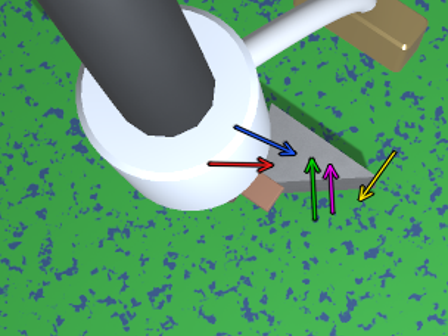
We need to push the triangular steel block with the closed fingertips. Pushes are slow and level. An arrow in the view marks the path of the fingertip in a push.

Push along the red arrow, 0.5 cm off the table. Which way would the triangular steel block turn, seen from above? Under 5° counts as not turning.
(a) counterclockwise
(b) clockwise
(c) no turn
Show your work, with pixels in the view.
The push goes from (209, 163) to (271, 165).
In the view, it goes mostly right.
The center of mass is at (299, 160). Projected to the push's height, it's at (300, 165).
The push's line passes through the center of mass.
Pushing right, through the center of mass, slides it with almost no turn.
Answer: c
